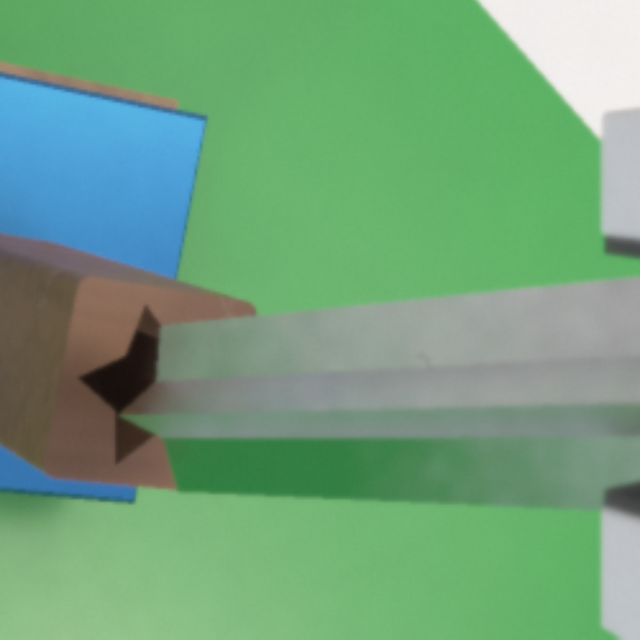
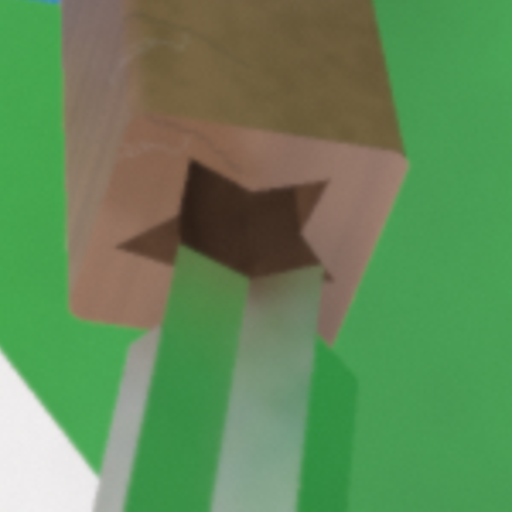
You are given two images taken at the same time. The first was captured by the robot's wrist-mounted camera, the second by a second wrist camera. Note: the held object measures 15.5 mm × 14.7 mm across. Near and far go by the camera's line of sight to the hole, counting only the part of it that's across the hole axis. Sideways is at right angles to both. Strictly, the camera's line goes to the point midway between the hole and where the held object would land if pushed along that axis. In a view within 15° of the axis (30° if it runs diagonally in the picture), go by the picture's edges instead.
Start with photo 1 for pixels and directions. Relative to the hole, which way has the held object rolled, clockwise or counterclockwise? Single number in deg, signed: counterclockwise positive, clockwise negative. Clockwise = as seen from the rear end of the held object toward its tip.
+12.1
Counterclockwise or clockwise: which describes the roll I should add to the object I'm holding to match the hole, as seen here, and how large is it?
Clockwise, 12.1°.
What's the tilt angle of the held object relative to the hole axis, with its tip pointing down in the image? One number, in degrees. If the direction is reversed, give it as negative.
+13.9
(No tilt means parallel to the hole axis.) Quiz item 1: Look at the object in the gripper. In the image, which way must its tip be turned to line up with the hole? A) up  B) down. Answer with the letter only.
A
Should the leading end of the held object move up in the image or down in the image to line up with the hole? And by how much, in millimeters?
Up, 0.1 mm
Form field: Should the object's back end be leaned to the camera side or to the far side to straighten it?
The back end should be leaned 1.7° to the camera side.
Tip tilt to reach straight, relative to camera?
1.7° away from the camera.
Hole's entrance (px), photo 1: [153, 387]
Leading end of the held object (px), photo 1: [190, 404]
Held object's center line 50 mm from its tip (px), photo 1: [584, 392]
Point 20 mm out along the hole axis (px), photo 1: [251, 430]
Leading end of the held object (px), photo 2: [245, 332]
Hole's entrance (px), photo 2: [234, 238]
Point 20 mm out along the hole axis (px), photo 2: [261, 475]
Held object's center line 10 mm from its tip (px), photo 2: [228, 438]
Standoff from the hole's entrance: 8.4 mm
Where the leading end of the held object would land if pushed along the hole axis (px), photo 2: [234, 239]
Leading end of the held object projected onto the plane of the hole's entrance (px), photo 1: [152, 387]
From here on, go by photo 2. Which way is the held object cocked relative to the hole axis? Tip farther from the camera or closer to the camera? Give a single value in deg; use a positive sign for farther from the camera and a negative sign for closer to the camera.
+9.3
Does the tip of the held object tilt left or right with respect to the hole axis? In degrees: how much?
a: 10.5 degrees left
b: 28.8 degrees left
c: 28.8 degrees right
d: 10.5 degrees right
d
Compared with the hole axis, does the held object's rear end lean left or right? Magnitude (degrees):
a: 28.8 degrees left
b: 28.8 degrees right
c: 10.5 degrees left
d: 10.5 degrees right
c
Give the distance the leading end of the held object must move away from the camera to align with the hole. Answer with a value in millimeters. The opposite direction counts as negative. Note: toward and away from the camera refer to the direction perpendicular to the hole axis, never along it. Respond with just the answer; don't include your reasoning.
-0.1
